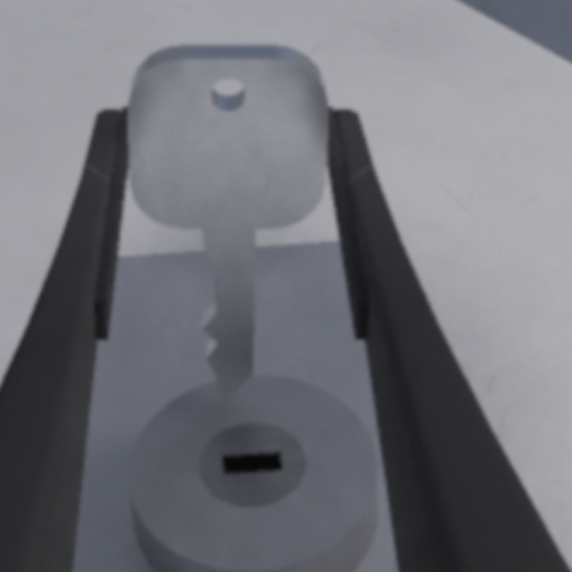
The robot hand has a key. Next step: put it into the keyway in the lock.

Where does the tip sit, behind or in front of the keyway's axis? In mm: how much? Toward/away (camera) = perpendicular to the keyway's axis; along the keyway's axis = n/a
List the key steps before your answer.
Tip at [226, 385], keyway at [252, 463]
Gap along the axis ≈ 1.9 mm
Pushed straight in, it lands at [227, 396]
Its miss has a component of 68.3 px away from the viewer
Scale that way ≈ 6.23 px/mm
Offset = 68.3 / 6.23 = 11.0 mm
=> behind, 11.0 mm

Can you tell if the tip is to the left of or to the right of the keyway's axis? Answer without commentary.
left

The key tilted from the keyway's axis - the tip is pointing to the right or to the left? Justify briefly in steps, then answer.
Tip at [226, 385]
30 mm back along its center line: [227, 182]
If it were straight, that would be at [208, 182]
The difference has a component of 19.4 px to the right
At about 8.77 px/mm, that's 19.4 / 8.77 = 2.2 mm
Its rear end leans asin(2.2 / 30) = 4° that way, so its tip points to the left
=> left

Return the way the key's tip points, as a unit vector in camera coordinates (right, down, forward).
[0.00, 0.91, 0.41]

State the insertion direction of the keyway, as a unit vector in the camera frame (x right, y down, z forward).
[0.07, 0.91, 0.41]

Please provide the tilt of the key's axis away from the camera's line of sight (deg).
47 deg
